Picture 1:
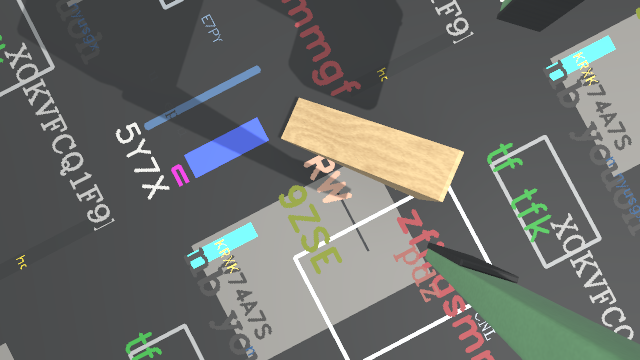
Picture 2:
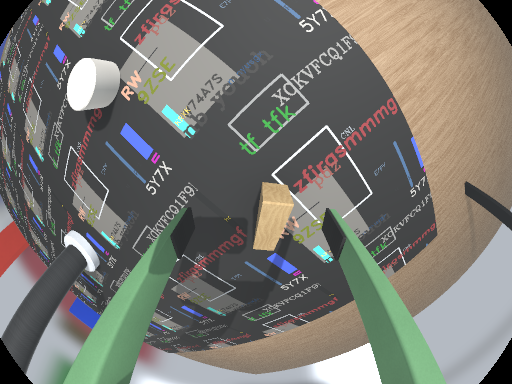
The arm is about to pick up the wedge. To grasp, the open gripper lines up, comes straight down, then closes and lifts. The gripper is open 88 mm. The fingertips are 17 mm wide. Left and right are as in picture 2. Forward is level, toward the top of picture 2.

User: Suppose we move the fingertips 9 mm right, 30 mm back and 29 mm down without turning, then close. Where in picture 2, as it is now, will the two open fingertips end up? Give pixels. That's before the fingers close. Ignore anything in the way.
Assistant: [218, 228] and [317, 228]

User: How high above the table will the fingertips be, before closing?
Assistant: 30 mm

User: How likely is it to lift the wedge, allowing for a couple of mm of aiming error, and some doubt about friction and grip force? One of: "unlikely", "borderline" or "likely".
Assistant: borderline

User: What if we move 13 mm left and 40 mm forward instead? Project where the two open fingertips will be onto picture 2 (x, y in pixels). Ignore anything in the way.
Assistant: [164, 160] and [312, 159]

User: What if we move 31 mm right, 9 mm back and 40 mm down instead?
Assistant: [243, 201] and [339, 201]

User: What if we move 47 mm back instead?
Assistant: [204, 265] and [311, 266]

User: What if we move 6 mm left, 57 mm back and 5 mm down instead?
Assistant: [200, 267] and [301, 269]

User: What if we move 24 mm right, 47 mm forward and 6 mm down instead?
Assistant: [224, 145] and [363, 150]

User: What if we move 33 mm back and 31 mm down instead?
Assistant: [209, 228] and [306, 229]

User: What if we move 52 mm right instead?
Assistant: [270, 219] and [383, 216]

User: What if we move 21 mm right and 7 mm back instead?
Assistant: [223, 226] and [347, 225]
